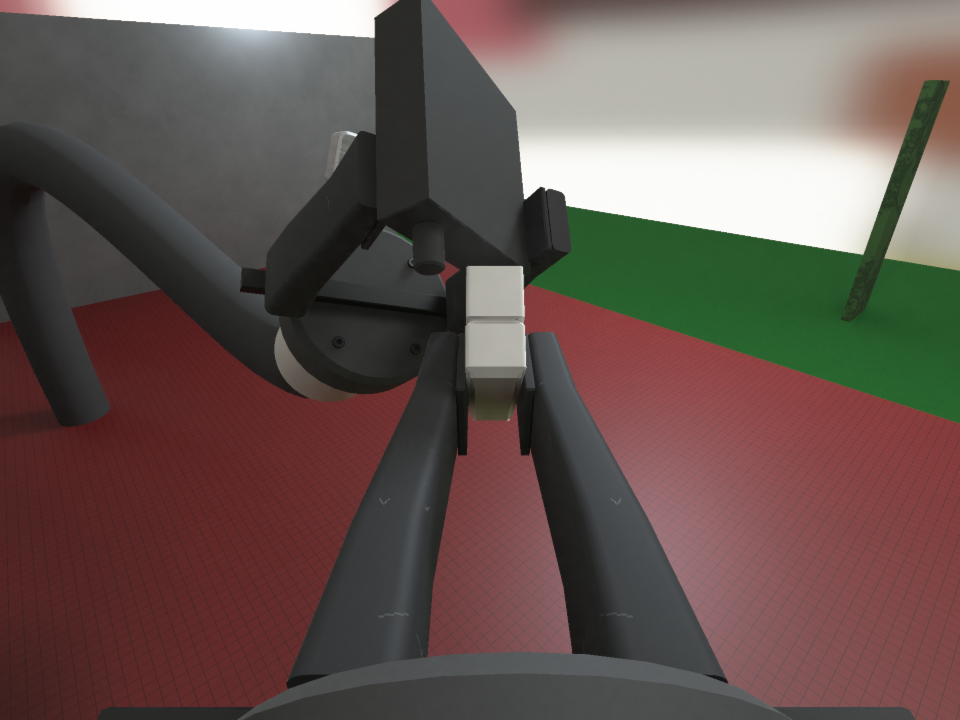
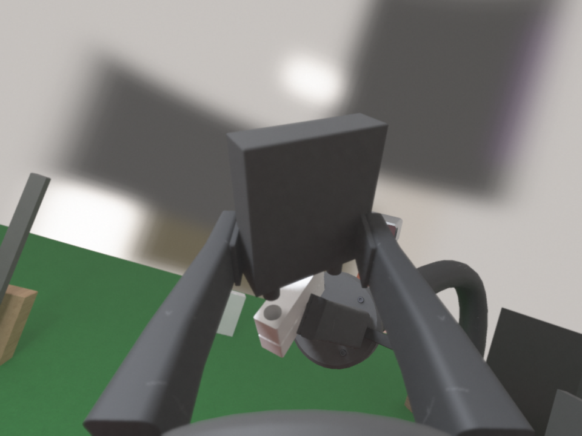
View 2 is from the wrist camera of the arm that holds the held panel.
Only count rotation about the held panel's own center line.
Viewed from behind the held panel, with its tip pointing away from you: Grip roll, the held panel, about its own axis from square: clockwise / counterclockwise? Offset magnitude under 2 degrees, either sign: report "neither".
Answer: counterclockwise

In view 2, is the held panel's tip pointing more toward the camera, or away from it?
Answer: away

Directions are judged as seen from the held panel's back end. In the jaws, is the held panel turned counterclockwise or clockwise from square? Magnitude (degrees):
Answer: counterclockwise, 29 degrees
